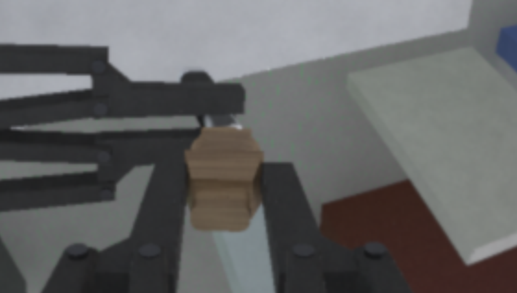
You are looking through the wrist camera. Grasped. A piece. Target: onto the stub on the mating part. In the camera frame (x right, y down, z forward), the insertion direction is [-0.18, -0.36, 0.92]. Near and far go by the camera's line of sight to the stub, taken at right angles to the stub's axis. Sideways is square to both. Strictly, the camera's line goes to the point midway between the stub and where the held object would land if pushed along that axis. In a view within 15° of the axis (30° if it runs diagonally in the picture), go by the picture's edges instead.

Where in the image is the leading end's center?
(226, 145)

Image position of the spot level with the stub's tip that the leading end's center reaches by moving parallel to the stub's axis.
(221, 136)

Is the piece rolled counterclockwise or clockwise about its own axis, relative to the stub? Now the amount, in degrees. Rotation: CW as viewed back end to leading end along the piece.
0°

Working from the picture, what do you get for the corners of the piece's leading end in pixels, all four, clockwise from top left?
(201, 126), (252, 127), (251, 163), (202, 162)

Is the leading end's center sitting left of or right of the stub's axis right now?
left

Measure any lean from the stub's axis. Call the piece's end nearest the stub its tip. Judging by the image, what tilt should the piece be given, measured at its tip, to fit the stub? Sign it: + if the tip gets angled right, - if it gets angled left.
-14°

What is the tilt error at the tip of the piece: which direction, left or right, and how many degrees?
Right, 14°

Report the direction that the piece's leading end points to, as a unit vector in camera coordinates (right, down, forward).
[0.07, -0.40, 0.91]

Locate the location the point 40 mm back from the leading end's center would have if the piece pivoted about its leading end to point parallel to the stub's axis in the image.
(259, 201)

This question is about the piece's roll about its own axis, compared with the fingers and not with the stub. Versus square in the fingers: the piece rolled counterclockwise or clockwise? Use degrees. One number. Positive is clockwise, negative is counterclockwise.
0

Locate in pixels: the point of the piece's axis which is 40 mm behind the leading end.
(221, 207)

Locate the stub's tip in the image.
(228, 135)
